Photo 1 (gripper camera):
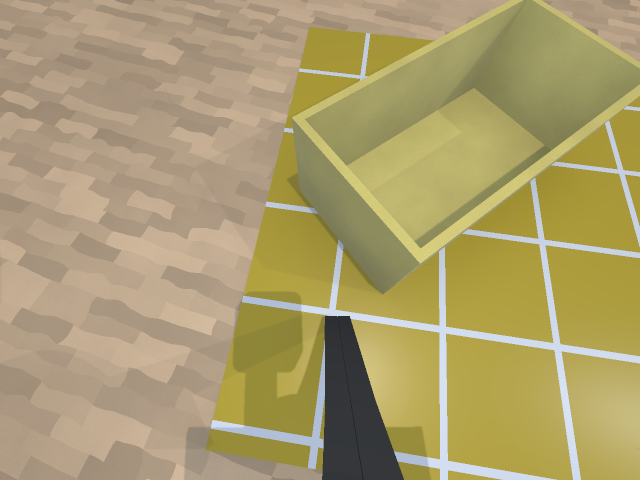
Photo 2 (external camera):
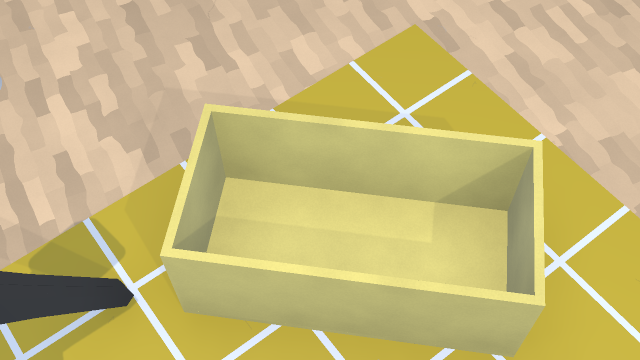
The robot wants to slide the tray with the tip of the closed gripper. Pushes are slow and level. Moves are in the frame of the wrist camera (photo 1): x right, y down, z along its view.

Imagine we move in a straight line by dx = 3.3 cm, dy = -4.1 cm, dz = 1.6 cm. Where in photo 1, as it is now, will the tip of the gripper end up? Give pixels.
(393, 238)

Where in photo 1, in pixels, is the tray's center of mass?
(450, 149)

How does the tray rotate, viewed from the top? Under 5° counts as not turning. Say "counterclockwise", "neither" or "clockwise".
neither
